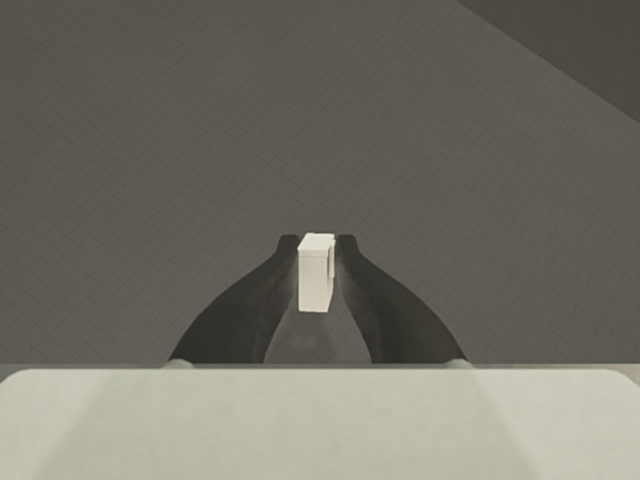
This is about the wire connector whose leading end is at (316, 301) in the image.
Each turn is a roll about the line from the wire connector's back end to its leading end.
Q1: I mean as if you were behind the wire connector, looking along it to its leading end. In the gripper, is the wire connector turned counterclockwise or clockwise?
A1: Clockwise
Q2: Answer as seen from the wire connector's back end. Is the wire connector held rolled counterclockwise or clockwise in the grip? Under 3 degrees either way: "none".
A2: Clockwise
